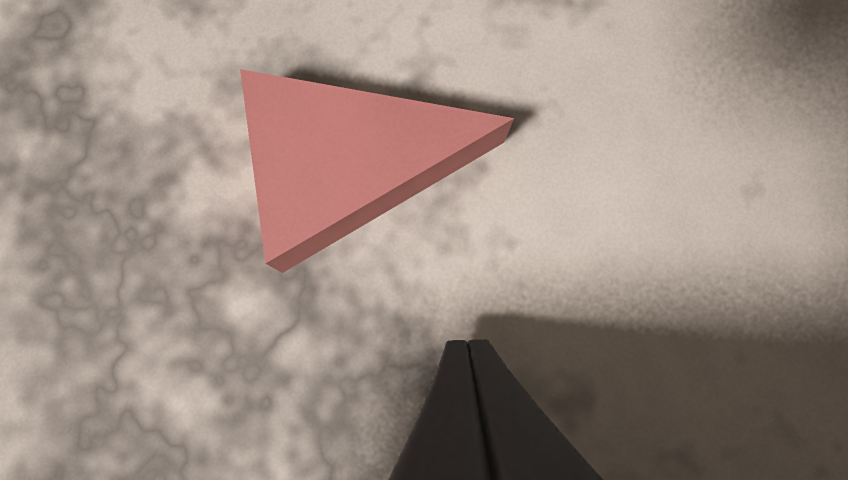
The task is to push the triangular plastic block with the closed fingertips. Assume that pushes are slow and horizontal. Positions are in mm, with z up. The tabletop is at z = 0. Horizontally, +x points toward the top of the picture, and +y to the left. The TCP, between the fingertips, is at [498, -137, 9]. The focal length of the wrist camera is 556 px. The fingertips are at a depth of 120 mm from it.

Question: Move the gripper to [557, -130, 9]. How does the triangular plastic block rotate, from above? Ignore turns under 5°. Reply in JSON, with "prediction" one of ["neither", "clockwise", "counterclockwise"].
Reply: {"prediction": "counterclockwise"}

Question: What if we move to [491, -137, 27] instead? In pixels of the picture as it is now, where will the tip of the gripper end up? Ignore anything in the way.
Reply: [475, 395]
